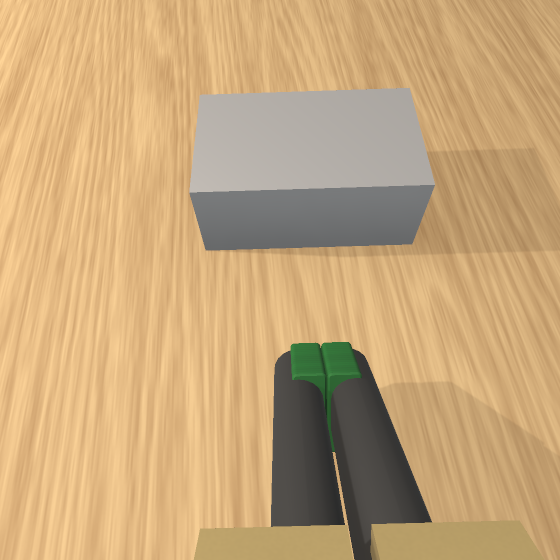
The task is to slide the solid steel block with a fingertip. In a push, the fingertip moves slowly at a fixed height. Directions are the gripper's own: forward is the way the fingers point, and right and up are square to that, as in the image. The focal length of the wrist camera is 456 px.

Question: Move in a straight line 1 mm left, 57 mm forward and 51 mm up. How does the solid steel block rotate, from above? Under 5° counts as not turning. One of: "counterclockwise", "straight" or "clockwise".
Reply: straight
